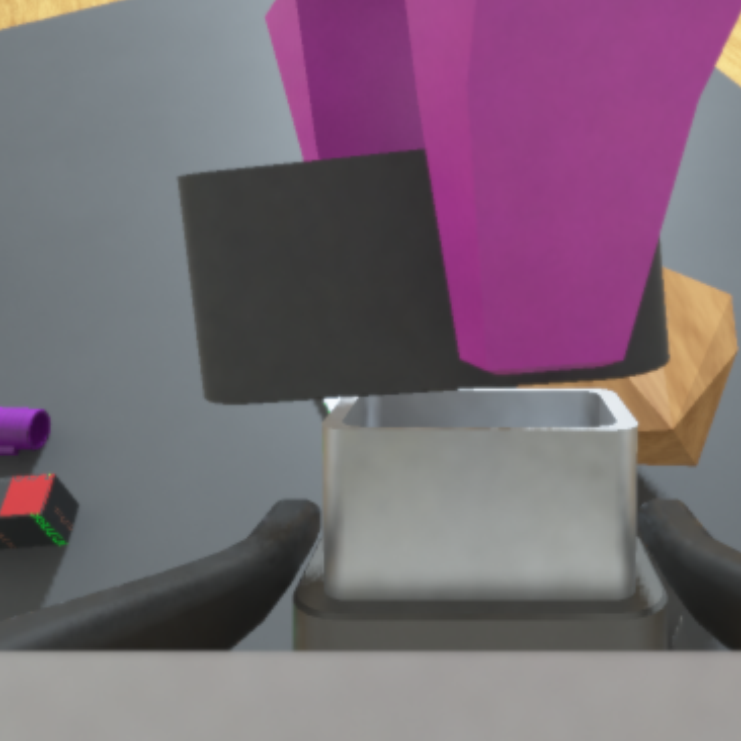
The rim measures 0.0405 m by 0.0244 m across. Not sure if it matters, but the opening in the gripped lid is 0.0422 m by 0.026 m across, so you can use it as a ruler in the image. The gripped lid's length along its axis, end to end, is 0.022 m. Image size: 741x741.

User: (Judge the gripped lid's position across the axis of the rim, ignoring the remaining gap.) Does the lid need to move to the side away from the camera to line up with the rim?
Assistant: Yes

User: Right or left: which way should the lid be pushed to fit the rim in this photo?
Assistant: It should be pushed to the right.

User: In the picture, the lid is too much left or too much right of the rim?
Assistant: Too much left

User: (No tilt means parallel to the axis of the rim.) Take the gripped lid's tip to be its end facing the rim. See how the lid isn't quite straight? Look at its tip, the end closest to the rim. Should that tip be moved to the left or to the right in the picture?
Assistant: Left
